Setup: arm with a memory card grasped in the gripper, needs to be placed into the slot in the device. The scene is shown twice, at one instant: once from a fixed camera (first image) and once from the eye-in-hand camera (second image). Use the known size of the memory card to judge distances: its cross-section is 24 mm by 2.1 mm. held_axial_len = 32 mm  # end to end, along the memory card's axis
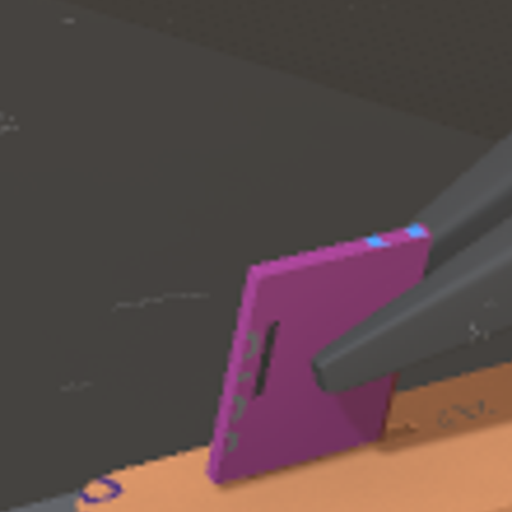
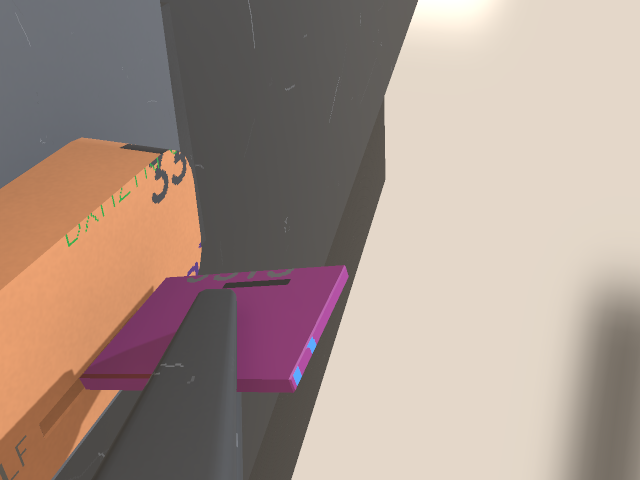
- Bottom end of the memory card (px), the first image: (295, 457)
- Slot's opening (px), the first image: (330, 449)
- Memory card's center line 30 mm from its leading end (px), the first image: (339, 262)
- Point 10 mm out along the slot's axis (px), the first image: (331, 374)
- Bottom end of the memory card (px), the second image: (128, 328)
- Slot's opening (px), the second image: (96, 366)
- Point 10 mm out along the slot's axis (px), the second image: (158, 381)
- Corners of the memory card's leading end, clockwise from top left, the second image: (165, 277), (170, 287), (84, 389), (78, 378)
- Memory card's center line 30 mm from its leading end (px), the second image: (309, 322)
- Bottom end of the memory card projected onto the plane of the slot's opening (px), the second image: (118, 326)
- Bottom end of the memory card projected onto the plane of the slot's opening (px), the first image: (294, 470)
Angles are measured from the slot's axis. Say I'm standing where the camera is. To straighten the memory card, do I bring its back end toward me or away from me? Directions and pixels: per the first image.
Away
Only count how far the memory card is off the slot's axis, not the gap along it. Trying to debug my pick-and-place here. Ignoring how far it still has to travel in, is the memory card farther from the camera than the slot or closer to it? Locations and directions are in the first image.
Closer
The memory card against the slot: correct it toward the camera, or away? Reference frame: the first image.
away
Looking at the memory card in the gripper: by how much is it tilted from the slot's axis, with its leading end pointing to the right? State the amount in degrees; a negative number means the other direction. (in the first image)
-9
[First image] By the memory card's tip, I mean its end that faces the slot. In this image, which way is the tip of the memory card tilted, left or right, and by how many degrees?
Left, 9 degrees
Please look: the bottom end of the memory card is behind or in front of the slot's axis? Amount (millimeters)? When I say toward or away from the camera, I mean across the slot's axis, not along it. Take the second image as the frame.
Behind, 2.7 mm
